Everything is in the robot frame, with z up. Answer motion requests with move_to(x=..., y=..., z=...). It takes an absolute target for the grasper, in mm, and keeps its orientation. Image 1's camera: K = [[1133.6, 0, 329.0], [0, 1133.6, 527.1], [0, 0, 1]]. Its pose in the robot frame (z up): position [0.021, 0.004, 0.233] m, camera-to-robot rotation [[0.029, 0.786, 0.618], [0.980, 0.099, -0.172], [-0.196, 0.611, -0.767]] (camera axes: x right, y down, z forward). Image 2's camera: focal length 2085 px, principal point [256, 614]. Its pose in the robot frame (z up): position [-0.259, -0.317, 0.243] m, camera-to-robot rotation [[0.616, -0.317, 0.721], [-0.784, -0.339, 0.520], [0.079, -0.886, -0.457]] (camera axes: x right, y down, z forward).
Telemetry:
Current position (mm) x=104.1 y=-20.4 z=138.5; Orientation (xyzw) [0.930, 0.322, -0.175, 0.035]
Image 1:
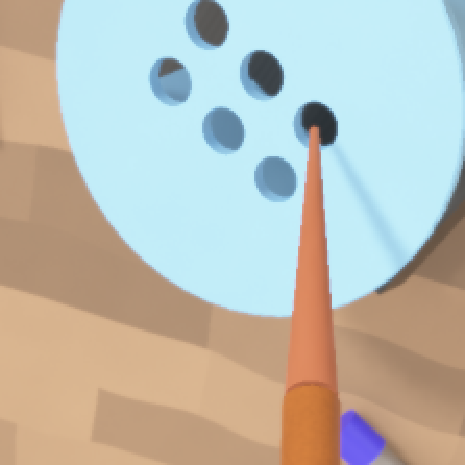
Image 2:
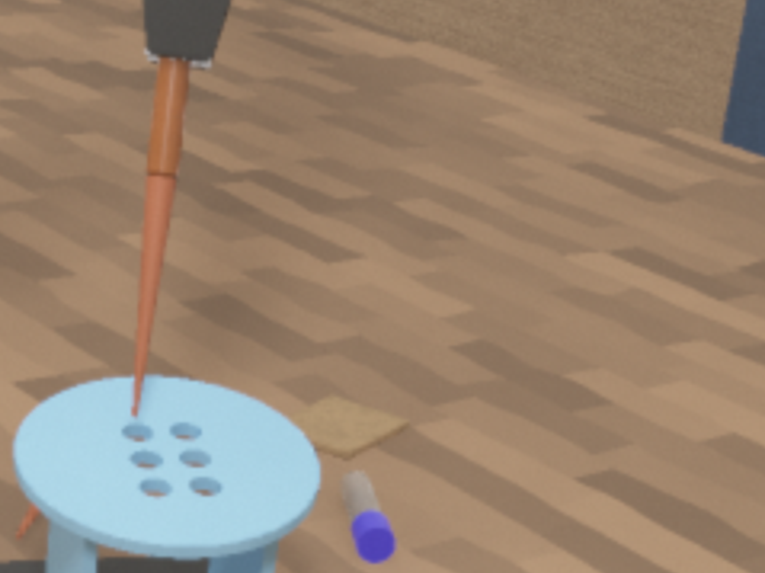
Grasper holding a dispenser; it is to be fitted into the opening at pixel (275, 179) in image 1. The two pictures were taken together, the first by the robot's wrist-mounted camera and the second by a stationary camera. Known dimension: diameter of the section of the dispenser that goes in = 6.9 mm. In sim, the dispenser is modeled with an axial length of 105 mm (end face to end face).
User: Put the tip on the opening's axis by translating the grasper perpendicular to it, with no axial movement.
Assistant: move_to(x=113.2, y=-28.5, z=138.4)
